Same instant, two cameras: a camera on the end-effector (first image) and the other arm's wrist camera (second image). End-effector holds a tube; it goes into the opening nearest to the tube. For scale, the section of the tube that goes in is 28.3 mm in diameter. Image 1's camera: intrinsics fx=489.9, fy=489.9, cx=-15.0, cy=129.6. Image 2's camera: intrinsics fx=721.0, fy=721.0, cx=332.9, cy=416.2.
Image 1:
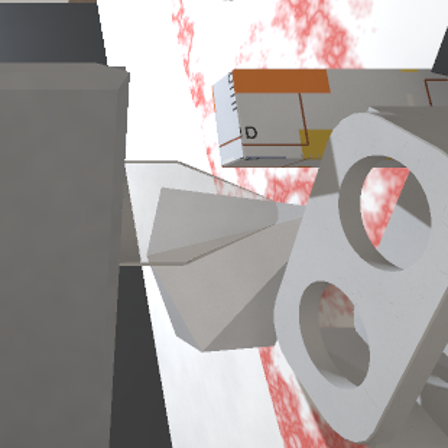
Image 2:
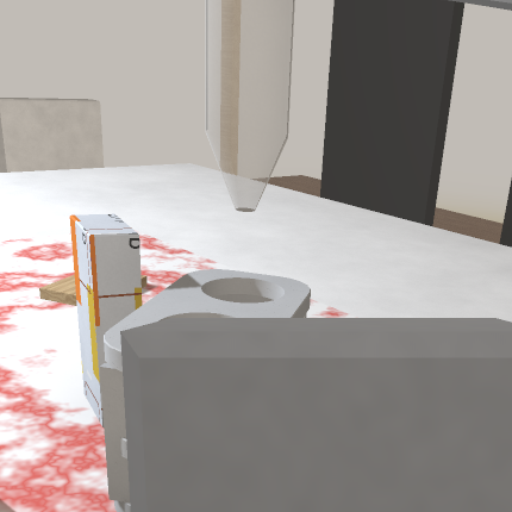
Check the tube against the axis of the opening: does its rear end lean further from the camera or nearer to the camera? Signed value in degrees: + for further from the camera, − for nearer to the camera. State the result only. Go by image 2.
0
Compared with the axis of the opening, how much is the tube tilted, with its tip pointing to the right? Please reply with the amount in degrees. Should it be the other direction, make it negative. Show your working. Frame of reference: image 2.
Tip at (245, 209)
50 mm back along its center line: (249, 54)
If it were straight, that would be at (249, 54)
The difference has a component of 0.2 px to the left
At about 3.08 px/mm, that's 0.2 / 3.08 = 0.1 mm
Its rear end leans asin(0.1 / 50) = 0° that way
So: 0
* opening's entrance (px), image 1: (379, 212)
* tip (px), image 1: (270, 212)
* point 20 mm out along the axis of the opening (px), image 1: (306, 212)
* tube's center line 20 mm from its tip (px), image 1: (197, 212)
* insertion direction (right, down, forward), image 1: [1.00, 0.00, 0.00]
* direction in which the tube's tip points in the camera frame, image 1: [1.00, 0.00, 0.00]
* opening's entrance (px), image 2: (243, 289)
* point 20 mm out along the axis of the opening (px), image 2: (244, 236)
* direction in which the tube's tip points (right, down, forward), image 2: [-0.08, 0.89, 0.45]
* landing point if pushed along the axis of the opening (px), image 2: (243, 289)
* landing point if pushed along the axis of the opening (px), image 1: (379, 212)
